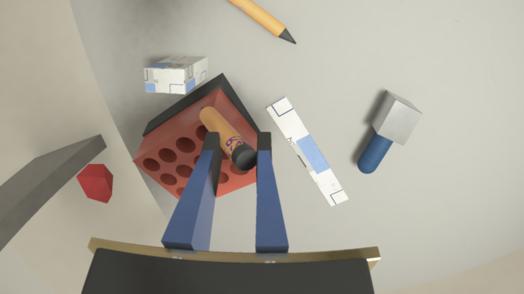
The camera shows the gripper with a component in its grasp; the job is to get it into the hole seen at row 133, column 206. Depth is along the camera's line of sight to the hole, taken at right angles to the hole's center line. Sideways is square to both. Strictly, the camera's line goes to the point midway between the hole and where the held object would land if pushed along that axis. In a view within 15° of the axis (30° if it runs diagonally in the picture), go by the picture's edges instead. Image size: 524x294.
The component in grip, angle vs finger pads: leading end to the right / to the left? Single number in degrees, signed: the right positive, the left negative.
-28

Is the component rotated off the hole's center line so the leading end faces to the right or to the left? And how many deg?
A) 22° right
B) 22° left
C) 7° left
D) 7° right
B

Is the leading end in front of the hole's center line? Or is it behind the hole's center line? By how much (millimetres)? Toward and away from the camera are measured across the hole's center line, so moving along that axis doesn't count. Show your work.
Leading end at (201, 107), hole at (206, 133)
Gap along the axis ≈ 0.5 mm
Pushed straight in, it lands at (202, 107)
Its miss has a component of 24.0 px toward the viewer
Scale that way ≈ 0.97 px/mm
Offset = 24.0 / 0.97 = 24.7 mm
Answer: 24.7 mm in front

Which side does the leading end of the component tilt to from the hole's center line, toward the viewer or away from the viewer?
Away

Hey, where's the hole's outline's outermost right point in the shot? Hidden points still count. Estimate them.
(216, 136)

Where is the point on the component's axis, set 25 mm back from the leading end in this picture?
(211, 118)

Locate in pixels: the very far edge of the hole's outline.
(203, 141)

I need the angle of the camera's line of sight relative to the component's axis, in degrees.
25

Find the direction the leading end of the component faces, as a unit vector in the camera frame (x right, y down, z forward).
[-0.47, -0.43, 0.77]

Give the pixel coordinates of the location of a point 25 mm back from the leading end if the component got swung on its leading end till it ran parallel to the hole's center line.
(195, 126)
